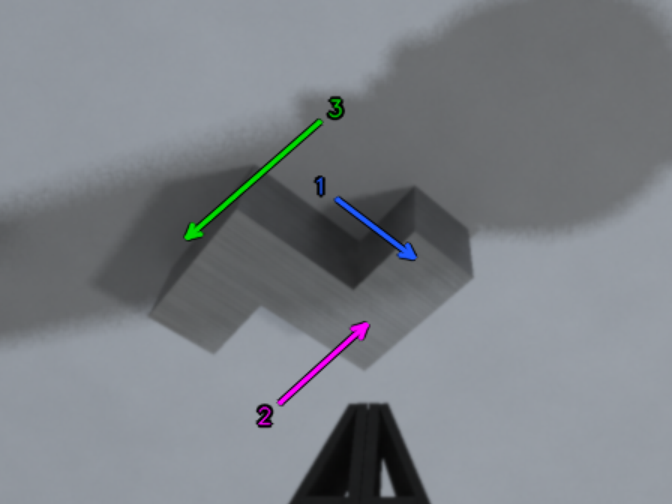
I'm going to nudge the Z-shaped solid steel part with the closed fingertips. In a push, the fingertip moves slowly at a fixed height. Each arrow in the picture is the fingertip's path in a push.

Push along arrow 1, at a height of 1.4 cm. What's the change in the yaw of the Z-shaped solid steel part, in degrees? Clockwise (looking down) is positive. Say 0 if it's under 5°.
24
